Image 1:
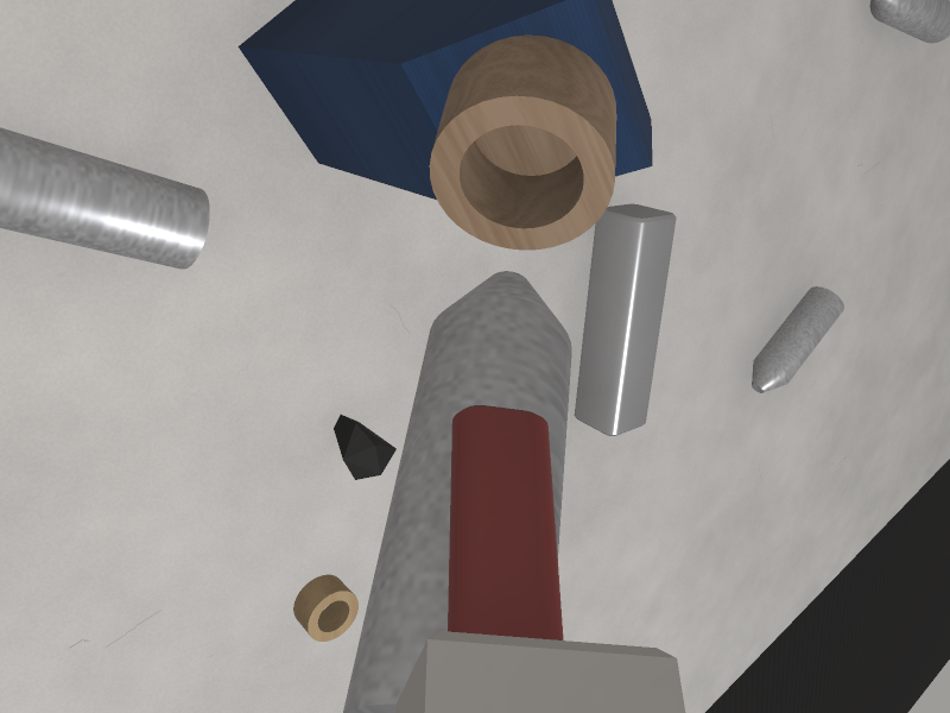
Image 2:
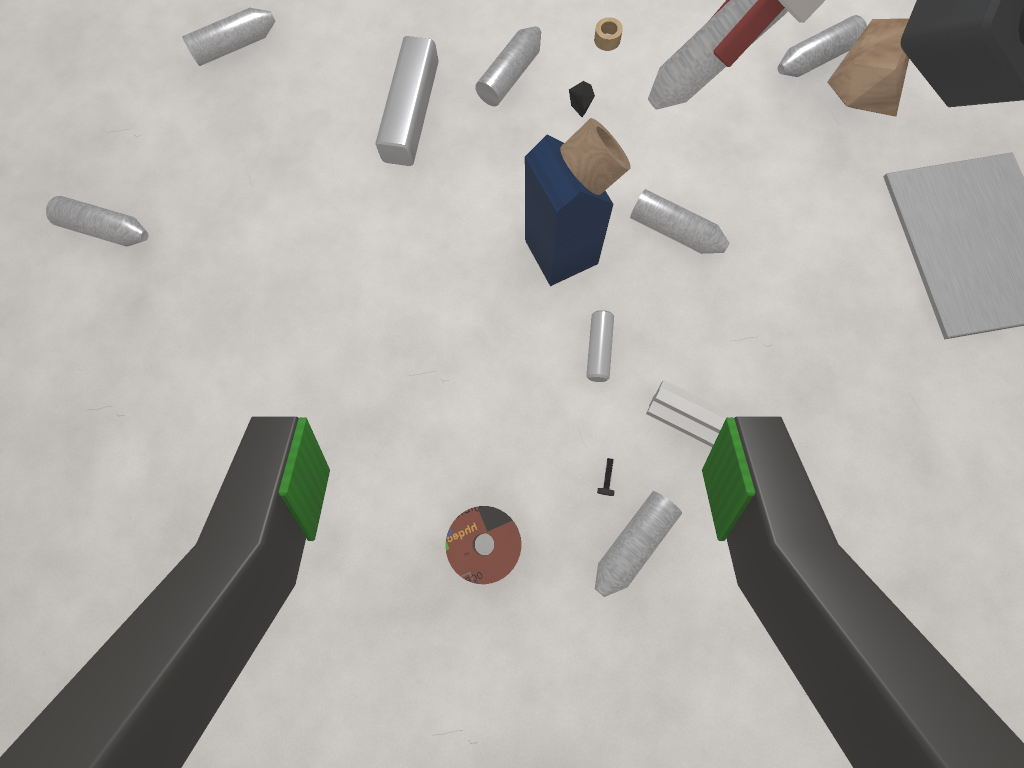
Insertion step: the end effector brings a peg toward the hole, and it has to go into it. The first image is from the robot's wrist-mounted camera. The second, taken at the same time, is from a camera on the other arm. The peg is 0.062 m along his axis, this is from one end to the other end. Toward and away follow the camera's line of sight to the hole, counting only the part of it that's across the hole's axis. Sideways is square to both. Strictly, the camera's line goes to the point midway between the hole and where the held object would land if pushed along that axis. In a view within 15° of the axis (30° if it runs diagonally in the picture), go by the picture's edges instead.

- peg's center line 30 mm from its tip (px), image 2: (707, 53)
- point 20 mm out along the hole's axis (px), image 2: (643, 113)
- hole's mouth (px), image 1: (520, 179)
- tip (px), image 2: (652, 104)
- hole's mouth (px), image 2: (610, 143)
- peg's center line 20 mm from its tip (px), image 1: (492, 395)
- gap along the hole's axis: 25.5 mm
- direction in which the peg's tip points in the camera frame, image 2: [-0.69, 0.50, 0.53]
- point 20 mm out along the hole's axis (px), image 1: (508, 261)
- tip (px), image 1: (508, 287)
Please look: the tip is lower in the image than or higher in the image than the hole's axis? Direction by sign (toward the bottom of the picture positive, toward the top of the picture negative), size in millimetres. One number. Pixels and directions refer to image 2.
-0.5
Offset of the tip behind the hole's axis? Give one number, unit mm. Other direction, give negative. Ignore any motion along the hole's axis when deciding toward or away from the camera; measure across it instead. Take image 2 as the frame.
-0.2
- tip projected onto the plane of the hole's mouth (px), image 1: (524, 180)
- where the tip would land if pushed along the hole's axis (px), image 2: (609, 143)
